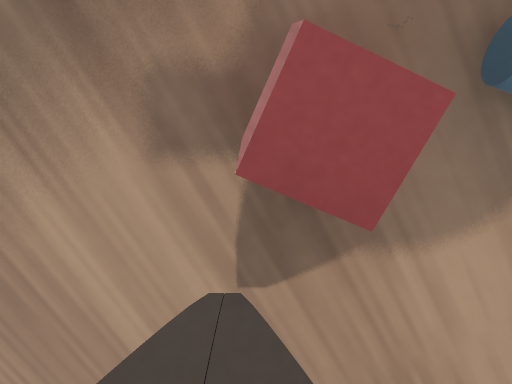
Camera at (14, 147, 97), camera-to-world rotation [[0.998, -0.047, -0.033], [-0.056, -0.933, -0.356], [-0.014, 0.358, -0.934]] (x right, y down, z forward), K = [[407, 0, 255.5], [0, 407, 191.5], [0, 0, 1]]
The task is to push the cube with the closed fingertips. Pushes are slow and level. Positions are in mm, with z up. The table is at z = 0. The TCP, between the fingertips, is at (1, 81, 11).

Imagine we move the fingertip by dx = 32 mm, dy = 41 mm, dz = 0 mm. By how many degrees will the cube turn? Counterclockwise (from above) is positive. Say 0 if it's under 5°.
25
